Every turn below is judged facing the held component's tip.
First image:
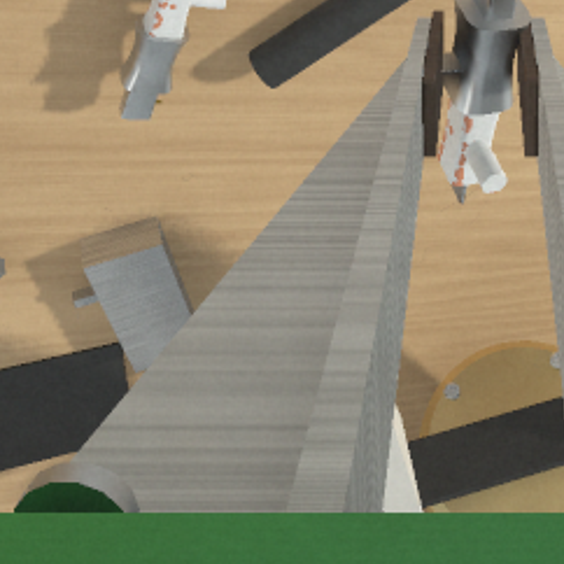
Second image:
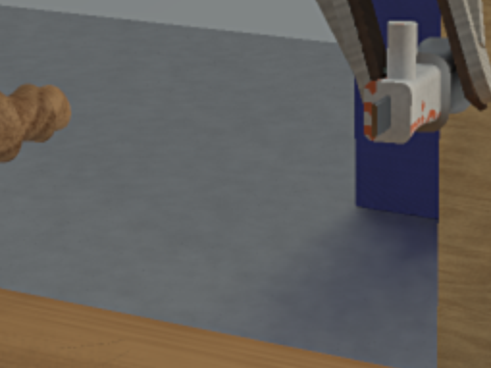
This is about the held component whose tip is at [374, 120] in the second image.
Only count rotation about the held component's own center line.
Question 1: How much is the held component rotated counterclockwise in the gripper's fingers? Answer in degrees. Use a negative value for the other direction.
-21.4
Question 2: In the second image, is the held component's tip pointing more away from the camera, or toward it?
toward
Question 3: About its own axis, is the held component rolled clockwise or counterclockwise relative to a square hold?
clockwise
